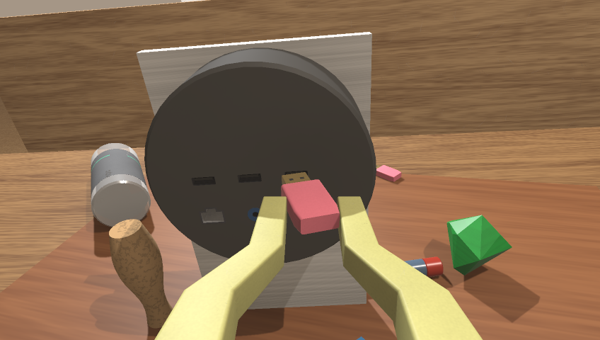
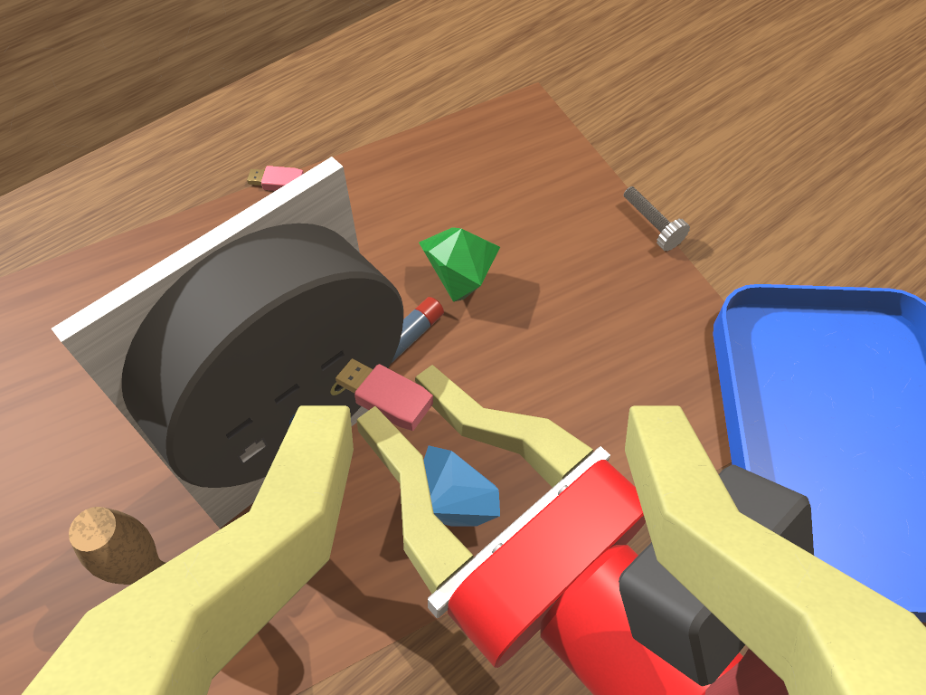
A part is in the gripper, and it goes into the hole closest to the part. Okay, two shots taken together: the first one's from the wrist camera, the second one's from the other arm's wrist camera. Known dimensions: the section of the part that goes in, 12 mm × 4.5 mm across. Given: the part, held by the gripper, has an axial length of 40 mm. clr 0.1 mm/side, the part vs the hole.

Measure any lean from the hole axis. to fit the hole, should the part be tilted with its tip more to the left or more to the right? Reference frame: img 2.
right
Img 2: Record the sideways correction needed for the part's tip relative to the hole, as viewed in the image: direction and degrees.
Right, 16°
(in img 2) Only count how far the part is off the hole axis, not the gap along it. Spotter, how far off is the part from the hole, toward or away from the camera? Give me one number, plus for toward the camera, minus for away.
+4.6 mm
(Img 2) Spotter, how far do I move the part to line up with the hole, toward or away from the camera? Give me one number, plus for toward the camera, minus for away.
-4.6 mm
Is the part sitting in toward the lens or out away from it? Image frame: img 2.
in
